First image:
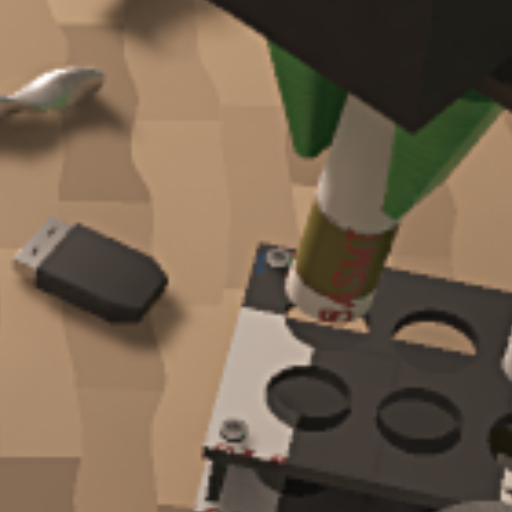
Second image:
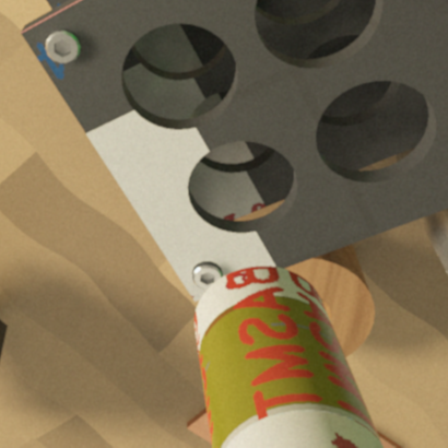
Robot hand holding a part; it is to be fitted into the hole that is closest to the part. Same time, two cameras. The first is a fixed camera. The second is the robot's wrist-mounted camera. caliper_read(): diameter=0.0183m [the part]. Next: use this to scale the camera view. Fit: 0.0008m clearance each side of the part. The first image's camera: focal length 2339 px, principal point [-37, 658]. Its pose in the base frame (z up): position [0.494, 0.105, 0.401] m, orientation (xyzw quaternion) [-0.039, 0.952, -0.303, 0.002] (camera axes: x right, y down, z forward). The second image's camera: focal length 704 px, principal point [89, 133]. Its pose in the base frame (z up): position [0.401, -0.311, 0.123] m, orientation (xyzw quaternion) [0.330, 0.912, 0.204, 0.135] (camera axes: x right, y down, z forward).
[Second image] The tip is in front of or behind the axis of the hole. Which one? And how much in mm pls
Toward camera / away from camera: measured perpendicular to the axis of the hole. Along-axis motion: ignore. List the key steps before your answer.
The second image: tip at [258, 318], hole at [241, 188]
The first image: tip at [328, 293], hole at [308, 398]
Let g be the gap along the axis, d the offset away from the second image's camera, and s the offset to the right in the second image
s ≈ -0.3 mm
In the second image it looks 18.6 mm out along the axis: 0.53 g + 0.85 d = 18.6
In the first image it looks 22.3 mm out along the axis: 0.68 g - 0.69 d - 0.25 s = 22.3
Solving: g = 33.6 mm, d = 0.9 mm
Final answer: 0.9 mm behind
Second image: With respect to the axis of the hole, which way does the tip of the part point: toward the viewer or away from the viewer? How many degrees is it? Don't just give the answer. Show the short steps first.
If it were straight, the part would be seen about 42° from end-on
It's seen about 39° from end-on
Its tail end leans 42 - 39 = 3° toward the viewer, so its tip points away from the viewer
Final answer: 3 degrees away
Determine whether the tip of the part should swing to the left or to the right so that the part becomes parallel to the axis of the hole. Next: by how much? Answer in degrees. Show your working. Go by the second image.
Tip at [258, 318]
20 mm back along its center line: [288, 426]
If it were straight, that would be at [275, 435]
The difference has a component of 14.4 px to the right
At about 8.73 px/mm, that's 14.4 / 8.73 = 1.6 mm
Its tail end leans asin(1.6 / 20) = 5° that way, so its tip points to the left
Final answer: 5 degrees right
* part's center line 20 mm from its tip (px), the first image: [352, 224]
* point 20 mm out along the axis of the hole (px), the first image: [321, 336]
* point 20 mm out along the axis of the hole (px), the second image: [251, 255]
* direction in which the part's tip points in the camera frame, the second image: [0.05, -0.39, 0.92]
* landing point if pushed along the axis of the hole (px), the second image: [240, 192]
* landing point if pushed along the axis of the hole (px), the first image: [305, 399]
